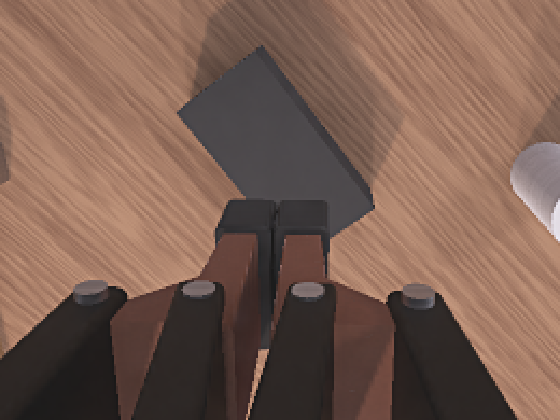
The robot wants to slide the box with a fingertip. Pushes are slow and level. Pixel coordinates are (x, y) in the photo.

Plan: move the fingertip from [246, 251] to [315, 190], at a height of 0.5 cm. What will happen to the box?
It slides, and turns counterclockwise by about 35° (seen from above).
